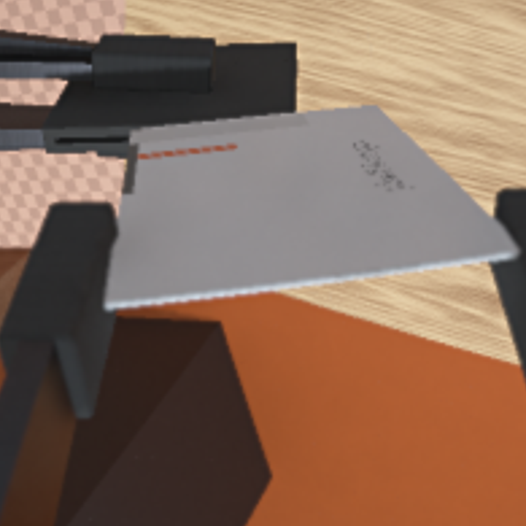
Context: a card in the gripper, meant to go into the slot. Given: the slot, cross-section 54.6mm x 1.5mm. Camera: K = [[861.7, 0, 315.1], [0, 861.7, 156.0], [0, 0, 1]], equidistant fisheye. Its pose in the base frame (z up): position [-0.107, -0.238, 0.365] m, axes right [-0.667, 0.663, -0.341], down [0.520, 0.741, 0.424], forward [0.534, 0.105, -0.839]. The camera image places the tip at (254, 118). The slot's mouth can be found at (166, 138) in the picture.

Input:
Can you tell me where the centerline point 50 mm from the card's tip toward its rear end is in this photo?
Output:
(284, 190)
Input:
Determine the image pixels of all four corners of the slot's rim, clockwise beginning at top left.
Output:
(57, 138), (279, 132), (279, 138), (58, 144)
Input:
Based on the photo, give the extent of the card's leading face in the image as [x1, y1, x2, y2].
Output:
[137, 104, 369, 132]
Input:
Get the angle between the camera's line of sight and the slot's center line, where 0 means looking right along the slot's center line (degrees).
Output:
29 degrees
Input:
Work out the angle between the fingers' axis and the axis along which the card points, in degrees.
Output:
16 degrees
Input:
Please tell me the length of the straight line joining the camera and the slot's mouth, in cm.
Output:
20.2 cm
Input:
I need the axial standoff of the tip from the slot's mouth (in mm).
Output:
8.0 mm
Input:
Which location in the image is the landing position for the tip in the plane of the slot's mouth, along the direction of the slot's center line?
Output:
(256, 102)
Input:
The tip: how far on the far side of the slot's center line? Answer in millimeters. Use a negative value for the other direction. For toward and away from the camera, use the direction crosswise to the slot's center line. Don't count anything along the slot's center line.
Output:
-13.8
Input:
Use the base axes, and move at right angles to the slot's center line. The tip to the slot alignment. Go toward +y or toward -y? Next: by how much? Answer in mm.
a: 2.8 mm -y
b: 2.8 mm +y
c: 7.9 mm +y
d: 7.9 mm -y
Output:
d
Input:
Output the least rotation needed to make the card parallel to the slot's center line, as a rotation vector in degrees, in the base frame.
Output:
[-2, 15, -5]
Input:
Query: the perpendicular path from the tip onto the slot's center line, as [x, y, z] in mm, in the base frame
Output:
[20.6, -7.9, 7.2]
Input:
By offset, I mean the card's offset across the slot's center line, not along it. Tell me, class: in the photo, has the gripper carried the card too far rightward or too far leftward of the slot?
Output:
It has carried it too far rightward.
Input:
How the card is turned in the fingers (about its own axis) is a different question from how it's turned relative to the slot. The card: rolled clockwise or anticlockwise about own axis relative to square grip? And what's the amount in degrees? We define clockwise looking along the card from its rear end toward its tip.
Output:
Anticlockwise, 2 degrees
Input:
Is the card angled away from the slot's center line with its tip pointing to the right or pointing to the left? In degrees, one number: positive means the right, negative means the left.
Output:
-5
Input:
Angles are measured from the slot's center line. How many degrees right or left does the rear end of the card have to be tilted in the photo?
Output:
5° left.
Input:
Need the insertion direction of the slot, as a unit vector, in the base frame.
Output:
[0.22, -0.28, -0.94]
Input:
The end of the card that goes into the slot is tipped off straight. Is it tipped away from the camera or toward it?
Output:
away
